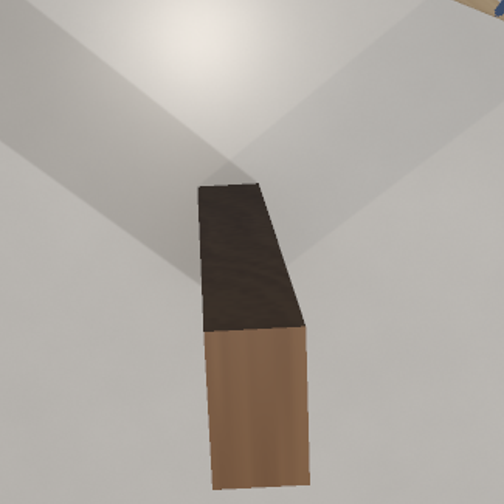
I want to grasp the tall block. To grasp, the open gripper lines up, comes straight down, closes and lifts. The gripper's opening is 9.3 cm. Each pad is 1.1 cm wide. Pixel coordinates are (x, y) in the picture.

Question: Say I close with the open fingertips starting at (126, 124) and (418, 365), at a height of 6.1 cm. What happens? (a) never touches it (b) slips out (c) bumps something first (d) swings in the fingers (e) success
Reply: b
